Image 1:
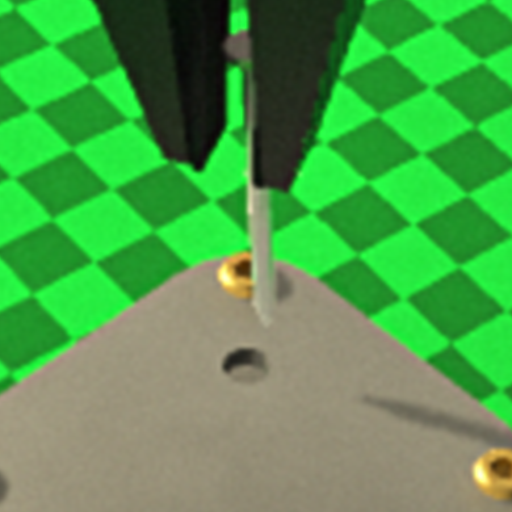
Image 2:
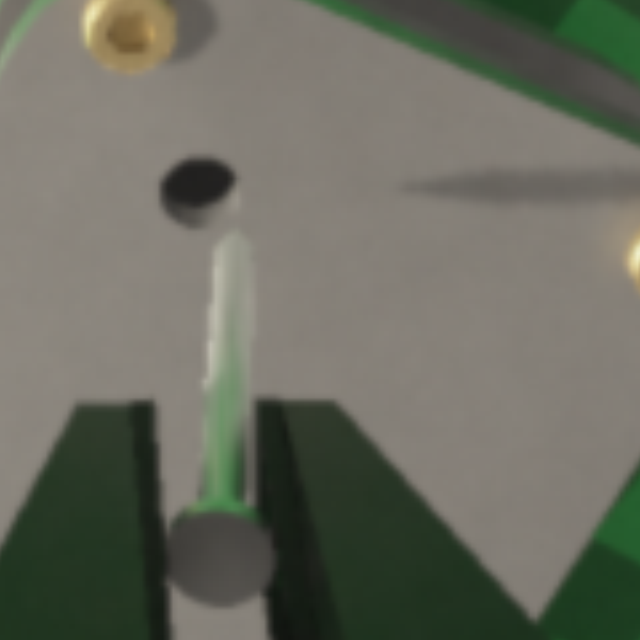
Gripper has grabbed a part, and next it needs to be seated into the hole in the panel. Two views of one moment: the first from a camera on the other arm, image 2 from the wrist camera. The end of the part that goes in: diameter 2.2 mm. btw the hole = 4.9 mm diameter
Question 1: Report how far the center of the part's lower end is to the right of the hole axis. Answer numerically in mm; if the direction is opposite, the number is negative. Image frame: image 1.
2

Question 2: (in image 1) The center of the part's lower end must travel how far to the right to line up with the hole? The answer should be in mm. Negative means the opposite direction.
-2

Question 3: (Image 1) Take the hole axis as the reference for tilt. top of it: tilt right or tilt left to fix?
right

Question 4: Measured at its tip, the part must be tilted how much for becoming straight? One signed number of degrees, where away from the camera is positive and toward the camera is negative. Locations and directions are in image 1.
+6°

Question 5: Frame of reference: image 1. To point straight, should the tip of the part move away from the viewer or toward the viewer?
away

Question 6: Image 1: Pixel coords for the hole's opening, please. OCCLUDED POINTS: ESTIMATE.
[247, 365]

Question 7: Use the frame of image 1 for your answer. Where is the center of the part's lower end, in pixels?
[266, 327]

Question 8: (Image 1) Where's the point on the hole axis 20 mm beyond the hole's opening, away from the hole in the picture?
[250, 229]

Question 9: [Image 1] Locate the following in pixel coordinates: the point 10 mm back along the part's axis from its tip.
[262, 251]

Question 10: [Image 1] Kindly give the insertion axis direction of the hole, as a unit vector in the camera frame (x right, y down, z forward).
[-0.05, 0.64, 0.77]

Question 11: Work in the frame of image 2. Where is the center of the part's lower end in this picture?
[236, 231]

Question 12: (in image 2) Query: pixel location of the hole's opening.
[200, 193]

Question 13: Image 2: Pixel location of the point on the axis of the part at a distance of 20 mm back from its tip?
[227, 399]

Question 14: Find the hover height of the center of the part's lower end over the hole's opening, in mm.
6

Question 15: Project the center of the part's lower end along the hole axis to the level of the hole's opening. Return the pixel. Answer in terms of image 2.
[229, 183]

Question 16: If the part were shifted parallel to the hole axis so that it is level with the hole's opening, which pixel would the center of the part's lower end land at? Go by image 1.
[265, 366]
